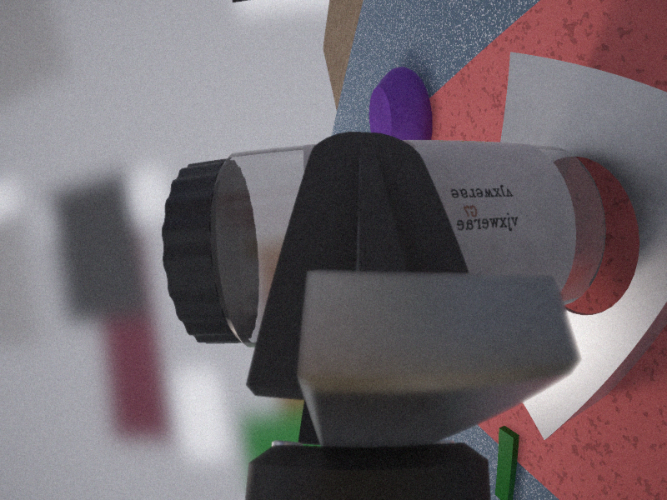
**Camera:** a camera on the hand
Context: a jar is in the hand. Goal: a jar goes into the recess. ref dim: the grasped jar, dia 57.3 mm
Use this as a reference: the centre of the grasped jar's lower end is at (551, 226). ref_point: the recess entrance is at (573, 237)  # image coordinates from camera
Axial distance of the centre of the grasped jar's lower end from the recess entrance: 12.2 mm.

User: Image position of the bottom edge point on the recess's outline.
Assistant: (582, 315)
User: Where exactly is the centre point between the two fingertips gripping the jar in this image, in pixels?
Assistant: (356, 230)
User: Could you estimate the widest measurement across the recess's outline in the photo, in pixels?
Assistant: 159
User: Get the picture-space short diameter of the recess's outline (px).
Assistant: 113
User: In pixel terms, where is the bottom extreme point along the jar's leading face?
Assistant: (557, 299)
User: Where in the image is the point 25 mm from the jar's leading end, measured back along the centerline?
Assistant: (497, 230)
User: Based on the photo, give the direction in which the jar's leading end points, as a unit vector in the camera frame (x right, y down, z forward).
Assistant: [1.00, -0.08, 0.04]
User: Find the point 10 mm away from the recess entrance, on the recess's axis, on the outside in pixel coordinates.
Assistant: (558, 240)
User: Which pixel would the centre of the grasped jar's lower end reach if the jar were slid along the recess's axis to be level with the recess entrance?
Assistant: (571, 222)
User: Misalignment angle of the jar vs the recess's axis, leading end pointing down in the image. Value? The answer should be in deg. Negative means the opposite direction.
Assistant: 4
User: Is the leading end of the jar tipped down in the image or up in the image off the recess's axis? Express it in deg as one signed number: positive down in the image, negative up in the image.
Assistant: 4
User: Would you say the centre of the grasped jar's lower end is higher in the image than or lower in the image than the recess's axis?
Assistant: higher
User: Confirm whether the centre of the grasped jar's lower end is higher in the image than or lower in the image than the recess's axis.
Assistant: higher
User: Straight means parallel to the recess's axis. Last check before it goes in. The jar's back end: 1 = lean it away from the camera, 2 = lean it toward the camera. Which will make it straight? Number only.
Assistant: 2
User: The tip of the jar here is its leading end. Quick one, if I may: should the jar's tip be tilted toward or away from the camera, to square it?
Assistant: Away
